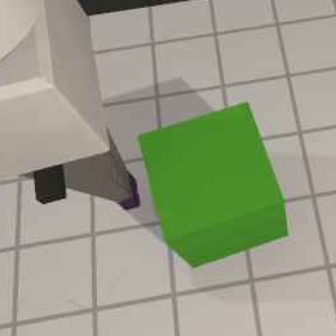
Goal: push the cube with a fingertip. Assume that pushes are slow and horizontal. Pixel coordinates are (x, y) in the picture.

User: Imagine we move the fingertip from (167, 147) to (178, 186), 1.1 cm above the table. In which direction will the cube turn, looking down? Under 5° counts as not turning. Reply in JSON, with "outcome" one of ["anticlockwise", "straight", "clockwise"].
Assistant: {"outcome": "anticlockwise"}
